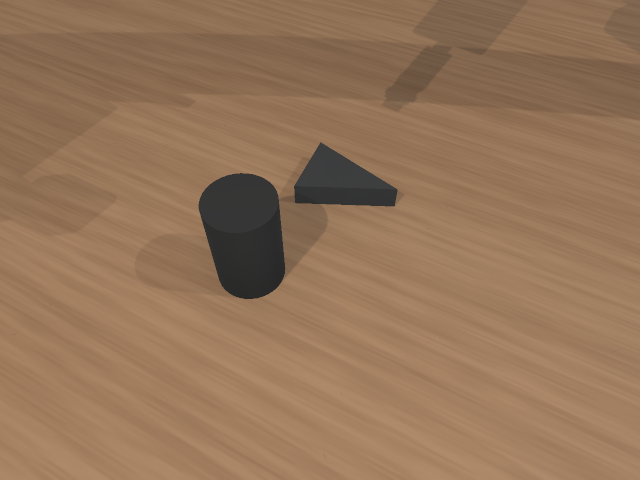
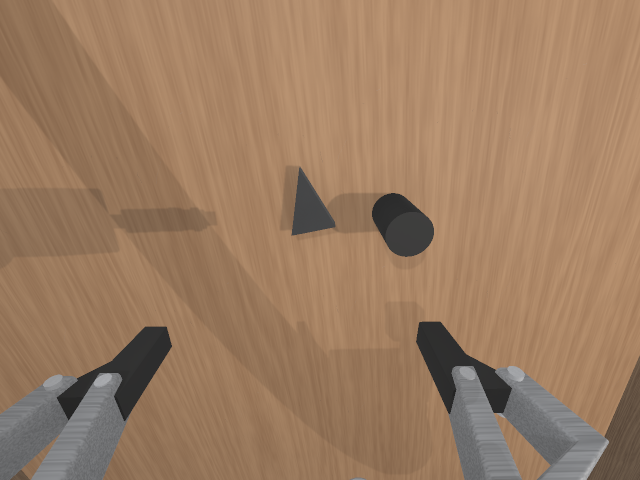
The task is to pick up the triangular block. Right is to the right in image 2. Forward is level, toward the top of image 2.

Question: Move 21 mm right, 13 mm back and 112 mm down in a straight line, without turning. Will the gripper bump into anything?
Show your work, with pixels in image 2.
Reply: Path of the gripper's tip: (294, 334) to (331, 247)
Height above the table: 159 mm to 46 mm
After 106 mm, a finger hits the plastic cylinder at (407, 256).
Answer: Yes
